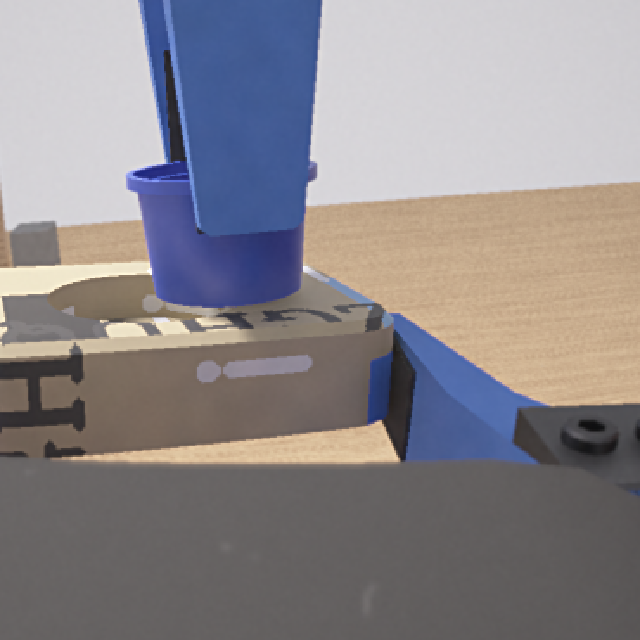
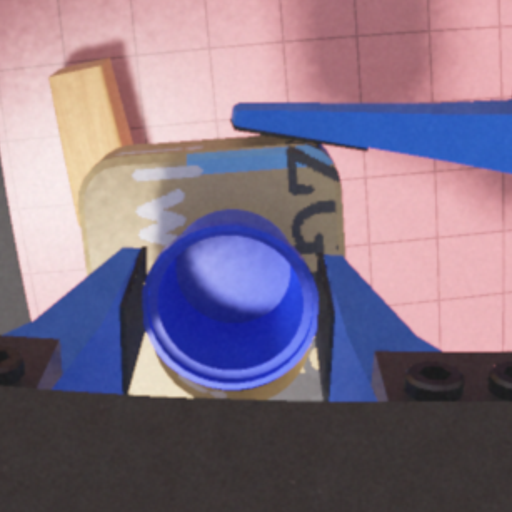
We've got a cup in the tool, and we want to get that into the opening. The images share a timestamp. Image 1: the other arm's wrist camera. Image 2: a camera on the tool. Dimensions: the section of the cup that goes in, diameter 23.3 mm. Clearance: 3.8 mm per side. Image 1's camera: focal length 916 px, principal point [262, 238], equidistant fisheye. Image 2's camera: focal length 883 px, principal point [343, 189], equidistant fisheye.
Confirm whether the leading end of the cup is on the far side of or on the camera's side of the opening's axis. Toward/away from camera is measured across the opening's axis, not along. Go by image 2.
camera's side
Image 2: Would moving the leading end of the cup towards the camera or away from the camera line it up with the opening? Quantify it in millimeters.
13.3 mm away
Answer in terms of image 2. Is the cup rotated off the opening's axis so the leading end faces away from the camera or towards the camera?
towards
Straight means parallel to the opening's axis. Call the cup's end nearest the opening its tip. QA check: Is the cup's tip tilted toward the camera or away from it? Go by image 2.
The tip is tilted 4° toward the camera.
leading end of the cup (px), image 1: [228, 287]
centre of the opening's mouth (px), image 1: [144, 296]
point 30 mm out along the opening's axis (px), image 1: [144, 104]
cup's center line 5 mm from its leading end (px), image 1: [226, 257]
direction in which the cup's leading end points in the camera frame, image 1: [0.05, 0.98, 0.20]
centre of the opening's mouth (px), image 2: [231, 334]
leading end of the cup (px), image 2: [233, 269]
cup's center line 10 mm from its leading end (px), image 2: [231, 289]
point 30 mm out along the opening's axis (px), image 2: [226, 401]
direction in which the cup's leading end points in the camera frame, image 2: [-0.09, -0.27, 0.96]
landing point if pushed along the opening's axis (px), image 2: [233, 267]
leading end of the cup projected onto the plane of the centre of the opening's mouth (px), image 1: [228, 293]
